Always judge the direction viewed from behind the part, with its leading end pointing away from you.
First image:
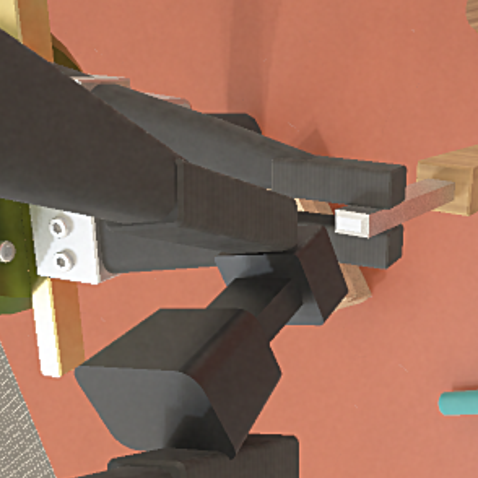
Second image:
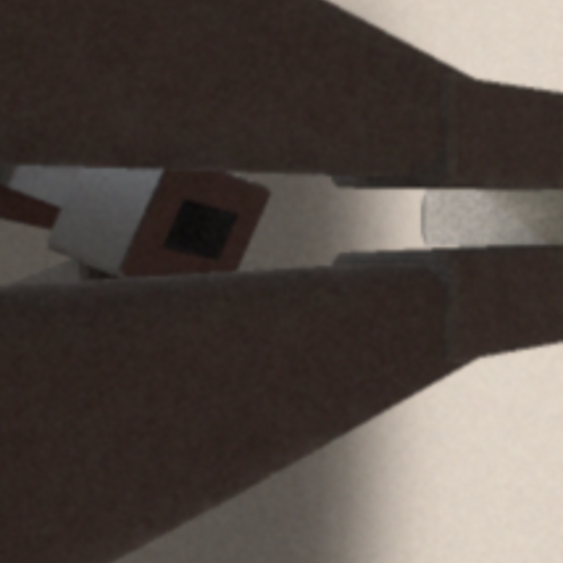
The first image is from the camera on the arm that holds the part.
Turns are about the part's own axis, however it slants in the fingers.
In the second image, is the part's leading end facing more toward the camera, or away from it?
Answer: Toward
